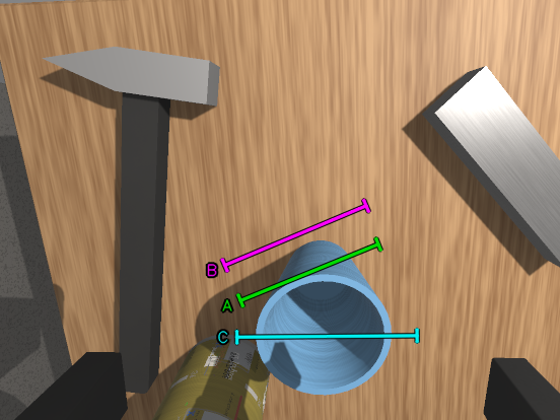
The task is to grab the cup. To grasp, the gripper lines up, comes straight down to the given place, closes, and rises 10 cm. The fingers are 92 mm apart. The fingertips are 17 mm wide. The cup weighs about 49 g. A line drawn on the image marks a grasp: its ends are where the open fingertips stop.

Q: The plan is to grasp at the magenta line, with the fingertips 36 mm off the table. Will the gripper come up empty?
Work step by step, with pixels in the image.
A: Open fingertips: [224, 265] and [366, 205]
Way in: clear.
The fingers overlap it by 45 mm from their tips.
They meet a corner or a slope.
That's too steep for friction to hold.
Answer: Yes
